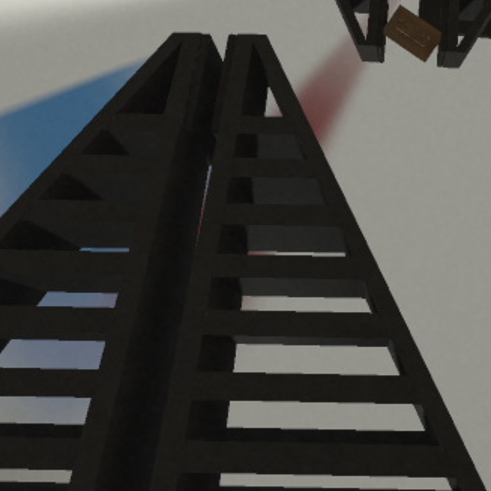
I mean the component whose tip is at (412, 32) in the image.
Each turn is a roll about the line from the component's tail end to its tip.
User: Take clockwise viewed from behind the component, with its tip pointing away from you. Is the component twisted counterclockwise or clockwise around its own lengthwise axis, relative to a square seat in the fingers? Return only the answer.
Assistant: counterclockwise
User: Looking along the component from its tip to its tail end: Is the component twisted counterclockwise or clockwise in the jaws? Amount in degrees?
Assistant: clockwise, 30°
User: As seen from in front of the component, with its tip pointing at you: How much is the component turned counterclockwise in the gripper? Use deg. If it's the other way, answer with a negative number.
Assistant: -30
